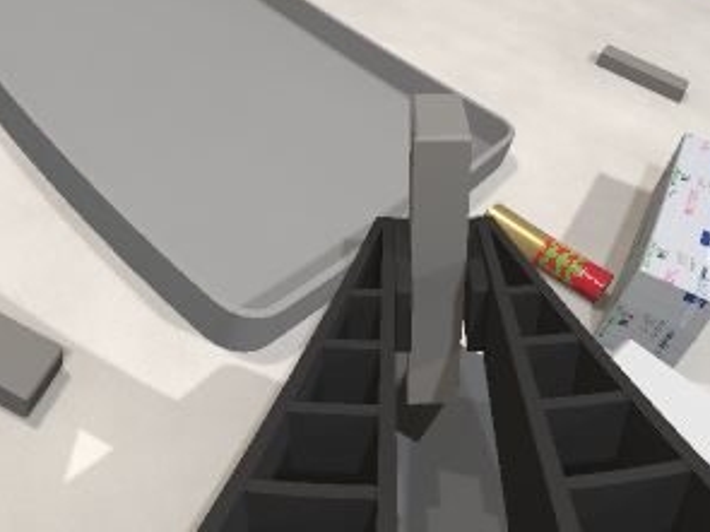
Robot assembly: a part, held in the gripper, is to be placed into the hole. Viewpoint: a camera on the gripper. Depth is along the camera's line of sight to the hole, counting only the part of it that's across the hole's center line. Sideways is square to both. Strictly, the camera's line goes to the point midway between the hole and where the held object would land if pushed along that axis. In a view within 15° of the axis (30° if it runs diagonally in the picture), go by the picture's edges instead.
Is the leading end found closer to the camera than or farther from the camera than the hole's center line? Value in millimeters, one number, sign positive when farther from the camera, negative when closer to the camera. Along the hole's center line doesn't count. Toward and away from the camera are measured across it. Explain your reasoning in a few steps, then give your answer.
Leading end at (430, 373), hole at (417, 397)
Gap along the axis ≈ 12.4 mm
Pushed straight in, it lands at (405, 412)
Its miss has a component of 18.1 px closer to the camera
Scale that way ≈ 4.02 px/mm
Offset = 18.1 / 4.02 = 4.5 mm
Answer: -4.5
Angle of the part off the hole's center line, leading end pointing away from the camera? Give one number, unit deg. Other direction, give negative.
-1
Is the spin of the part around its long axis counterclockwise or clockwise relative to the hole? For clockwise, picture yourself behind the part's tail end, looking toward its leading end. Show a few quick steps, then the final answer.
Across its leading end, its midline runs from (410, 373) to (449, 372)
Matched to the hole, that would run from (412, 367) to (448, 378)
So it's rolled about 27° counterclockwise
Answer: counterclockwise
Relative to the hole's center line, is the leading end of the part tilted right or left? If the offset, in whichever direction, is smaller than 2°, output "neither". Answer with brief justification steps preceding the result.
Leading end at (430, 373)
30 mm back along its center line: (435, 229)
If it were straight, that would be at (499, 252)
The difference has a component of 68.0 px left
At about 6.69 px/mm, that's 68.0 / 6.69 = 10.2 mm
Its tail end leans asin(10.2 / 30) = 20° that way, so its leading end points right
Answer: right
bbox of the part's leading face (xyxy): [409, 344, 453, 403]
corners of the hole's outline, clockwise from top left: (416, 356), (460, 380), (417, 442), (368, 414)
